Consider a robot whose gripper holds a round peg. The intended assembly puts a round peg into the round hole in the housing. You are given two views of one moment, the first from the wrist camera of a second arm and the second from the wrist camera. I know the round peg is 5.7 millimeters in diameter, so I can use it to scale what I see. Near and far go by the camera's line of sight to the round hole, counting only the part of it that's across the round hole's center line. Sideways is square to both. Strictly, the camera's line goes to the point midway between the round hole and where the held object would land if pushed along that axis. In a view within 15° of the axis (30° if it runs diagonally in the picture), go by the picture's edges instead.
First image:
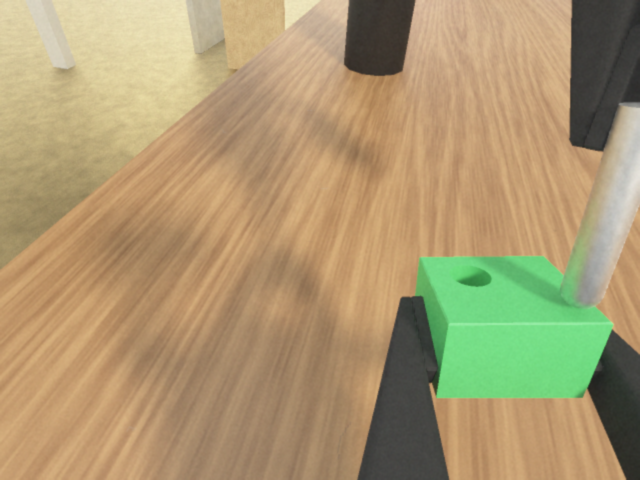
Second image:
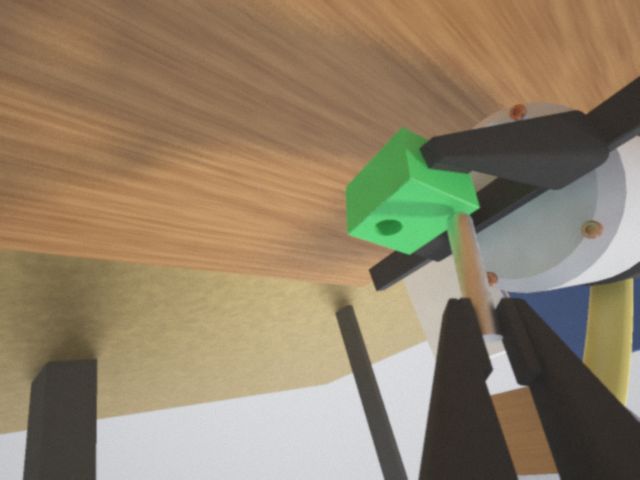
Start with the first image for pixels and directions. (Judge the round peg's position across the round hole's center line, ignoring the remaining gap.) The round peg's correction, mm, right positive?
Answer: -16.5 mm
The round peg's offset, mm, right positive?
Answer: 16.5 mm
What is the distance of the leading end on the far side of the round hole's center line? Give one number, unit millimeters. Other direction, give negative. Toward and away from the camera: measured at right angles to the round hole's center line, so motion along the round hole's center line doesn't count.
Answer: -1.6
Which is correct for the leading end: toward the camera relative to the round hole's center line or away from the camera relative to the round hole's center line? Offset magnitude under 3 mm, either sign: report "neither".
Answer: neither
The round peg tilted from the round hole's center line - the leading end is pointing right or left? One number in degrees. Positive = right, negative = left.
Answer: 0
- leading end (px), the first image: (576, 304)
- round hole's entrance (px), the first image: (470, 275)
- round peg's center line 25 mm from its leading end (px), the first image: (632, 147)
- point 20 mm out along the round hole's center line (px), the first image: (490, 169)
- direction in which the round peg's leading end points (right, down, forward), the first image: [0.02, 0.89, 0.46]
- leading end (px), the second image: (456, 213)
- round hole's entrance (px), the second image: (388, 227)
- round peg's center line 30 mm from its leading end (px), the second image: (486, 339)
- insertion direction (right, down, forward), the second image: [0.01, -0.84, 0.54]
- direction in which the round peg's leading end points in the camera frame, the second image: [0.01, -0.84, 0.54]
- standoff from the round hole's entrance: 0.6 mm
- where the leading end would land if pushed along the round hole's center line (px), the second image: (456, 211)
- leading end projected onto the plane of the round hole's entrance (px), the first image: (575, 308)
